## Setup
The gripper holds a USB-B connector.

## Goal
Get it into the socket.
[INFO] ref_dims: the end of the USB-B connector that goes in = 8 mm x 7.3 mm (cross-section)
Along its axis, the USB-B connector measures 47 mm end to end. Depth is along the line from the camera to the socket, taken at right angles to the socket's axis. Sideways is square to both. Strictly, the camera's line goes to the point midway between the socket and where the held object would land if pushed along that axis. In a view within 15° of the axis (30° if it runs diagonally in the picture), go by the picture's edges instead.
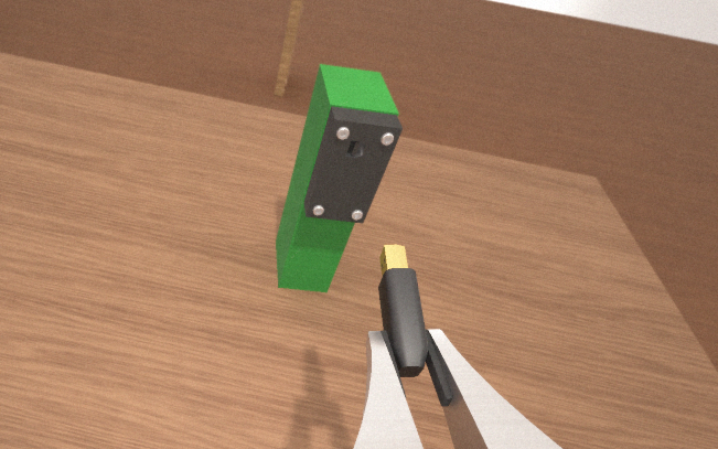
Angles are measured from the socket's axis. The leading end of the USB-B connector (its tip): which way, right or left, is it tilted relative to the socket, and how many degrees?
Right, 7°
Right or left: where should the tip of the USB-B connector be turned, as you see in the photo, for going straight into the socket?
left
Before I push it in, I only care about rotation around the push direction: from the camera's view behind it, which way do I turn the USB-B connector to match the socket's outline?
Clockwise
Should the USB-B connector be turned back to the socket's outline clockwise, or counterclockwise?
clockwise
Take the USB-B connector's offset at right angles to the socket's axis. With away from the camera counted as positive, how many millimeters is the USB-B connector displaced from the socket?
-4 mm
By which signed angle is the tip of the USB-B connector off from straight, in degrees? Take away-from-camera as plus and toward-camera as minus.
-12°
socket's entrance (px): (356, 149)
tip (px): (392, 250)
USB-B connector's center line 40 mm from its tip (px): (406, 352)
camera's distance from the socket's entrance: 24.4 cm
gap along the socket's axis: 79 mm
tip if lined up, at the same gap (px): (388, 259)
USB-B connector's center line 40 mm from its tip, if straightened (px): (418, 337)
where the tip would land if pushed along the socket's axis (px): (358, 141)
